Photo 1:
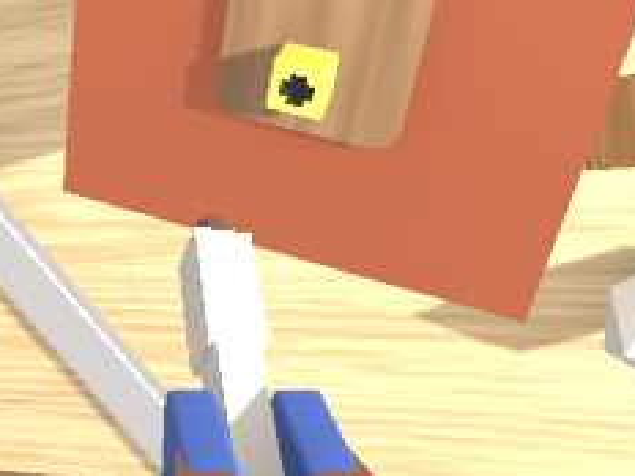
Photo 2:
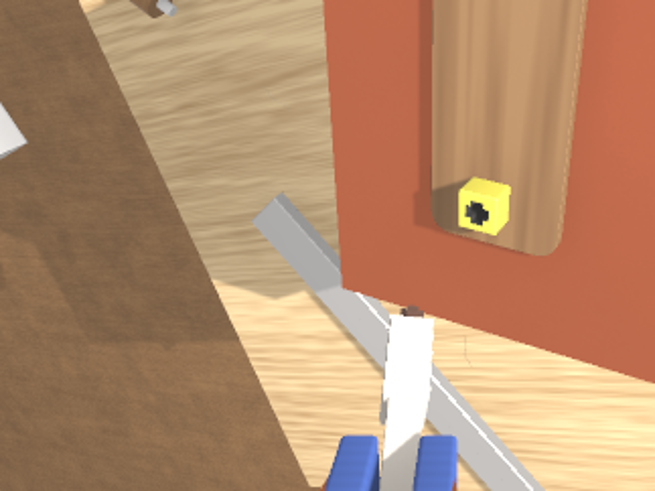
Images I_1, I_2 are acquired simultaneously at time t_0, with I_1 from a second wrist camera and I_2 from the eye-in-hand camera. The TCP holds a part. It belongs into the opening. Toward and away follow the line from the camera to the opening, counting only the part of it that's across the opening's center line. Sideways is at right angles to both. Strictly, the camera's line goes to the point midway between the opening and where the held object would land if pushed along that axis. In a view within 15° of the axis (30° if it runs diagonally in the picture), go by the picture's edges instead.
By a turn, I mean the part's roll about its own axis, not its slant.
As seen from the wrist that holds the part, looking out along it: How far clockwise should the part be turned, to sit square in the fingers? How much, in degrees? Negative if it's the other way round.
-9

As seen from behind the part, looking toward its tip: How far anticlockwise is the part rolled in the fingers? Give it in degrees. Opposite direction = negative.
-9

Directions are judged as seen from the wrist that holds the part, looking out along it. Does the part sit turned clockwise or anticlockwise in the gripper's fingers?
clockwise
